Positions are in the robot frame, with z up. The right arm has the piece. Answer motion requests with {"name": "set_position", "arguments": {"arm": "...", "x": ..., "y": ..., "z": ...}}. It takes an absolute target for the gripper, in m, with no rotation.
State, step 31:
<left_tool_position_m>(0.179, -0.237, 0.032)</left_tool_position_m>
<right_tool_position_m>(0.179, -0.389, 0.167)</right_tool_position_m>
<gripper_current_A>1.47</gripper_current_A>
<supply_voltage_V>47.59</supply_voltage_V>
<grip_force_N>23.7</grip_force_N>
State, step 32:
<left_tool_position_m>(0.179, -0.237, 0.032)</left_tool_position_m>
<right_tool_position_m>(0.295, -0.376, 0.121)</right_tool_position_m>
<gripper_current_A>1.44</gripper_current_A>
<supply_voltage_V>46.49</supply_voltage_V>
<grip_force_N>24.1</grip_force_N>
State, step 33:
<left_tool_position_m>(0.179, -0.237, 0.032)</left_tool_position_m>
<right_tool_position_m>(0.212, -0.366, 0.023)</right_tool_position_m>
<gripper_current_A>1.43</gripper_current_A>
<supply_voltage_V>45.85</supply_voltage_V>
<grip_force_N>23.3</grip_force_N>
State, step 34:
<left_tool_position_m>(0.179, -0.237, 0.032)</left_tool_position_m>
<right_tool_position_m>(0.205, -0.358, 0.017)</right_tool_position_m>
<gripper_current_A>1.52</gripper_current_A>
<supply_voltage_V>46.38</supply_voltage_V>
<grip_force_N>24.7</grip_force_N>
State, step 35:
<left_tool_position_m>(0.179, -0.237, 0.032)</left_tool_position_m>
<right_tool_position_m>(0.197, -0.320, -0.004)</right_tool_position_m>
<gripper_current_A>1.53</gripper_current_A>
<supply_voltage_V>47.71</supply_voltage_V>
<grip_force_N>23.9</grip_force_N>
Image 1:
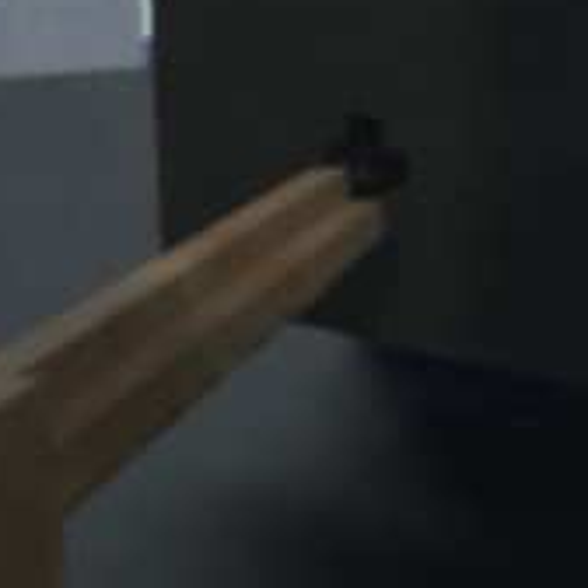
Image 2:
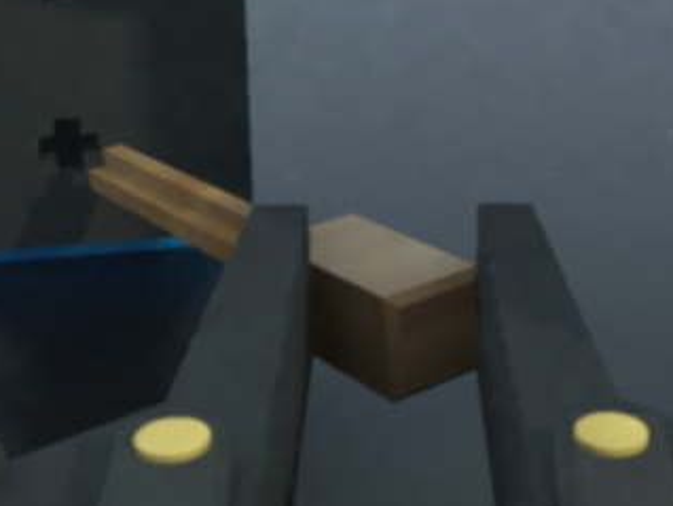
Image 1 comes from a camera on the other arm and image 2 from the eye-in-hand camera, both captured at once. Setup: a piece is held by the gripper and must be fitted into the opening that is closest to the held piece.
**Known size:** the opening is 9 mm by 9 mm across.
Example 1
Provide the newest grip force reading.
23.9 N

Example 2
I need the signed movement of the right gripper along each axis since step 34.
(-0.008, 0.038, -0.021)

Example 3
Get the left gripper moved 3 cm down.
{"name": "set_position", "arguments": {"arm": "left", "x": 0.179, "y": -0.237, "z": 0.002}}
